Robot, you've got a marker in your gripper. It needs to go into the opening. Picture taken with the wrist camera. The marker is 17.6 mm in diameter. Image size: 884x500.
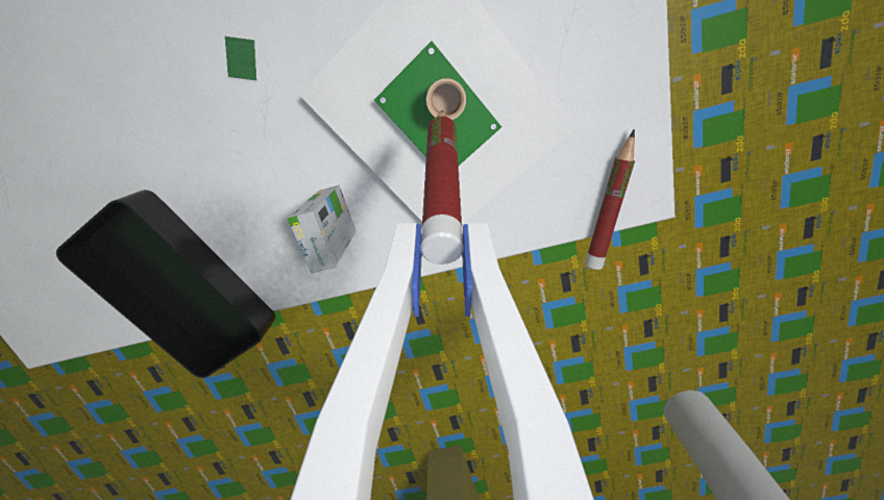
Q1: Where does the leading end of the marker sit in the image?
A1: (441, 111)

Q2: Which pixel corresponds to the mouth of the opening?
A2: (446, 100)

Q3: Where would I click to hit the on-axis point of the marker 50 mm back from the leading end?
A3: (441, 148)

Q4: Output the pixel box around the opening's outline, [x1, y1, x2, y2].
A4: [431, 83, 461, 115]

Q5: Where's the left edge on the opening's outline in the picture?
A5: (431, 100)

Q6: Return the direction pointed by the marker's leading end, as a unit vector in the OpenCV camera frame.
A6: [0.00, -0.67, 0.74]

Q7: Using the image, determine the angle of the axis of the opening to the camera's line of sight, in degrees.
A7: 2°

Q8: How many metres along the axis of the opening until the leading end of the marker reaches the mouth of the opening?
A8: Hard to tell when looking along the axis: about 0.015 to 0.048 m. A side view would help.

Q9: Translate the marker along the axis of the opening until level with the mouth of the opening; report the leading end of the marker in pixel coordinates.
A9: (442, 108)

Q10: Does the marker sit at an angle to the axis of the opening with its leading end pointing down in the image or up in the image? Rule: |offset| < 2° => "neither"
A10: up

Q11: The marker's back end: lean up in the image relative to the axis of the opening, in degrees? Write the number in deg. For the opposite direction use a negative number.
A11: -19

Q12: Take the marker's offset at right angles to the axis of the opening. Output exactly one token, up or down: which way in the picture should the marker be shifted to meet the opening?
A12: up

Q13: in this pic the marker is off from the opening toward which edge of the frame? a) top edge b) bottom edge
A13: b

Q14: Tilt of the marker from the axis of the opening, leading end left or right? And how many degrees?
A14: 0°

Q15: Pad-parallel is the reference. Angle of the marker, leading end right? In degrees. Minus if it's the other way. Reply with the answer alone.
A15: 0

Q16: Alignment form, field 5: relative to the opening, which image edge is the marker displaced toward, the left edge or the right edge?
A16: Left edge
